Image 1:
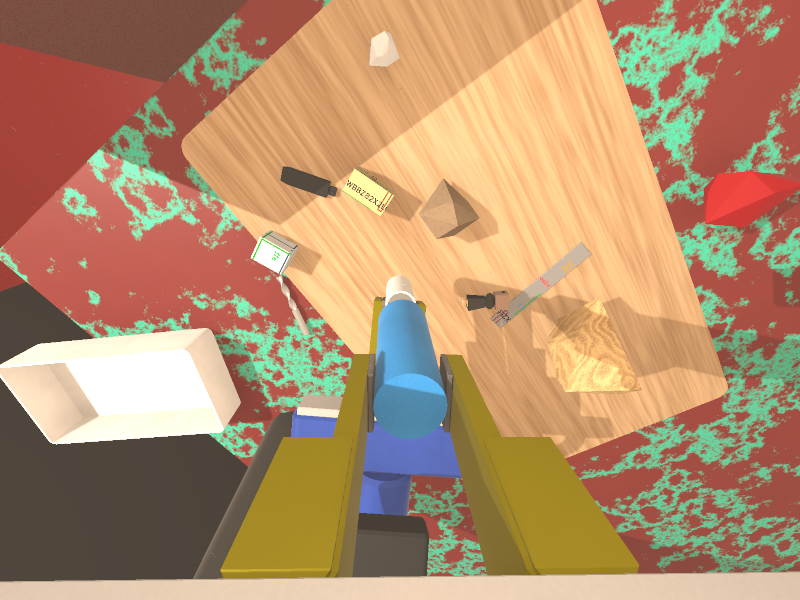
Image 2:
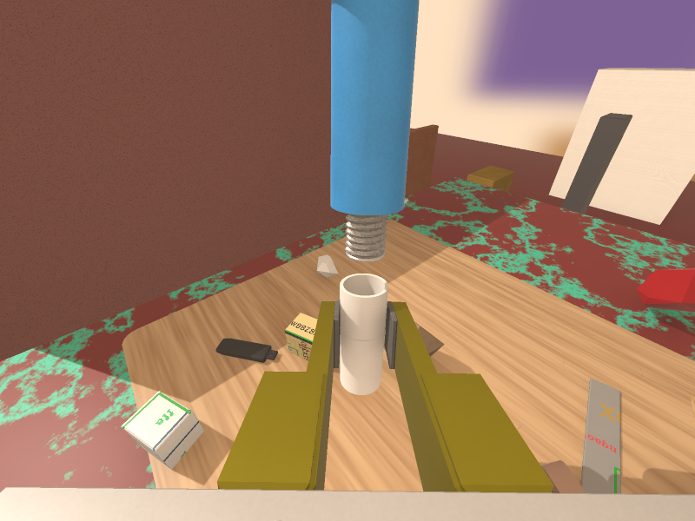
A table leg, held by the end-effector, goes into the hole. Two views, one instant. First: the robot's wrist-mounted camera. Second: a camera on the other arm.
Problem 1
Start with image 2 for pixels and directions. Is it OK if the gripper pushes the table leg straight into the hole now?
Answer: Yes. It's lined up and straight, so guide it straight in.
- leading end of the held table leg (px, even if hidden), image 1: (401, 312)
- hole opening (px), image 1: (400, 305)
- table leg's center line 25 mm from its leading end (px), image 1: (402, 325)
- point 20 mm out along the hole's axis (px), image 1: (401, 315)
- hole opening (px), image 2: (364, 284)
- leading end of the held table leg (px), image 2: (365, 254)
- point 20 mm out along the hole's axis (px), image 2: (365, 239)
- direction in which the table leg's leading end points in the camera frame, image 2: [-0.01, 0.90, 0.43]
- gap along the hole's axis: 14 mm
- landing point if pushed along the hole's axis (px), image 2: (364, 284)
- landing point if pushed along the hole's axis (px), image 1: (400, 305)
